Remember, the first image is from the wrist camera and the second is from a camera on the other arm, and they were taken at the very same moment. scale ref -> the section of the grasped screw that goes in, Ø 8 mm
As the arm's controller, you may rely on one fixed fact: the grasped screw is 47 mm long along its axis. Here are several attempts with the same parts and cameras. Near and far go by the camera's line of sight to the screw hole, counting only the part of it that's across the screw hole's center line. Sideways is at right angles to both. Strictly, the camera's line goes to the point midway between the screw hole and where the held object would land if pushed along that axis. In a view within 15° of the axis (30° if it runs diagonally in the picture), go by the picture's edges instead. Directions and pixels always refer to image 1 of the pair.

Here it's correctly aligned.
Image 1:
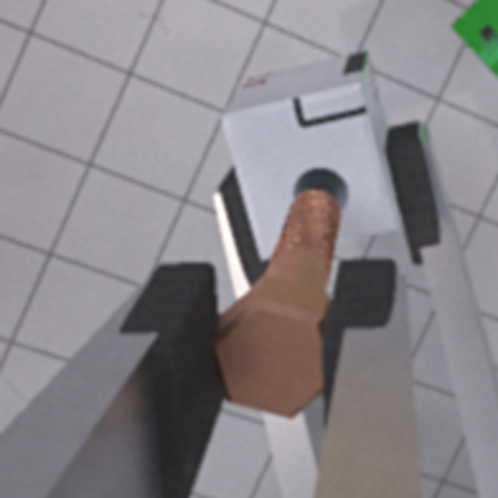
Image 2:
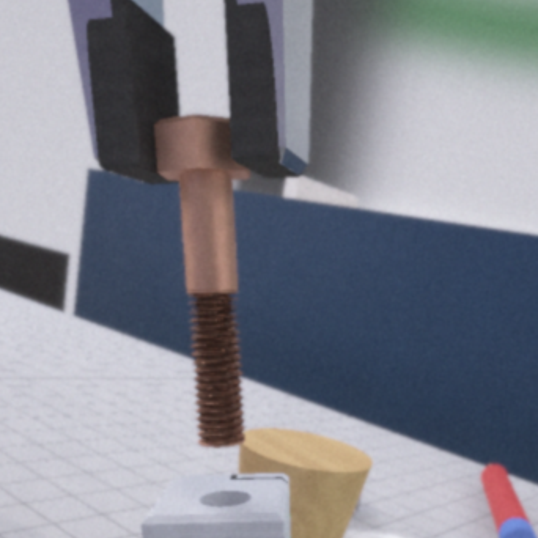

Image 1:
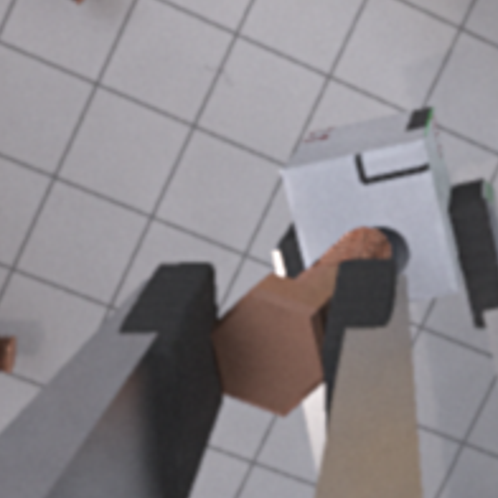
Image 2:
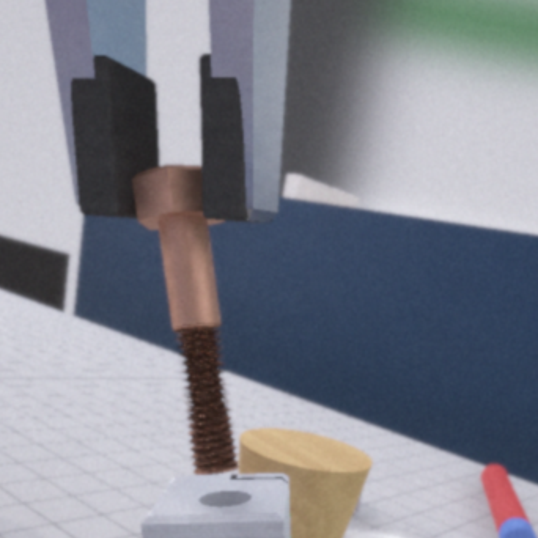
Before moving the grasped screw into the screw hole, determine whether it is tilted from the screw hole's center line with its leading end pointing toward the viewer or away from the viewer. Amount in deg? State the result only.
Away, 3°
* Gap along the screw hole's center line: 4.3 mm

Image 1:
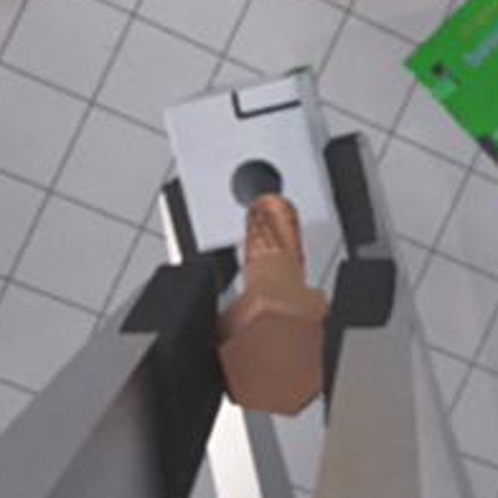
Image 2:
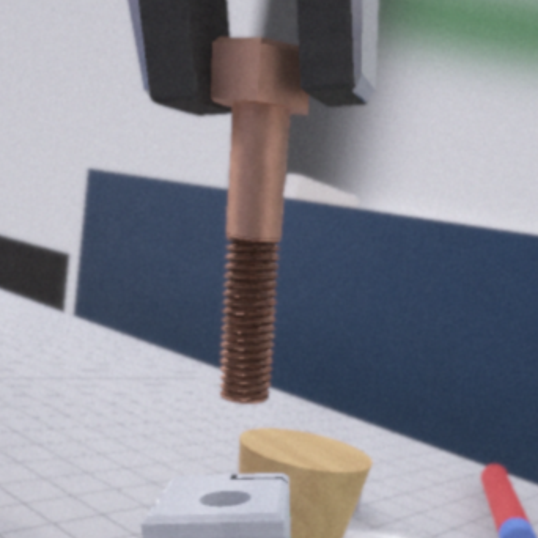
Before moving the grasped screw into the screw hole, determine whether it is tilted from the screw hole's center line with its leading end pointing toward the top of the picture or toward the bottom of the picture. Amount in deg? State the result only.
Up, 6°
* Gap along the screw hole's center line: 17.5 mm

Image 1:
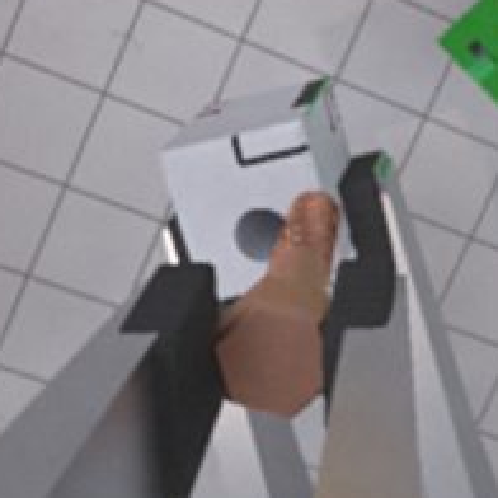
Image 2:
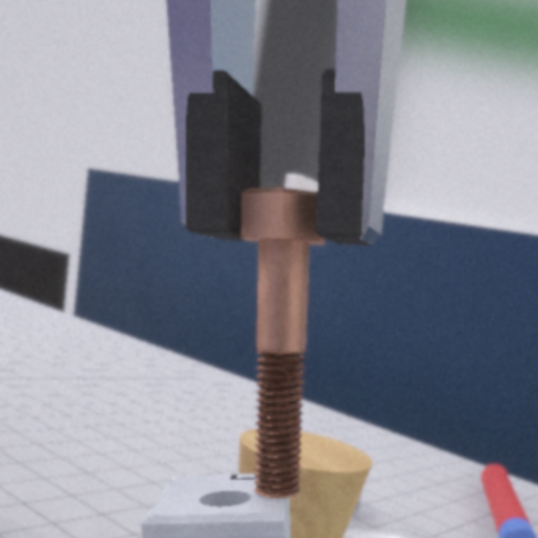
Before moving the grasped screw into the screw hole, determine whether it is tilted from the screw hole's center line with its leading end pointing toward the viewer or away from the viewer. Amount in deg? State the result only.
Away, 3°
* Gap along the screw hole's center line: 0.4 mm
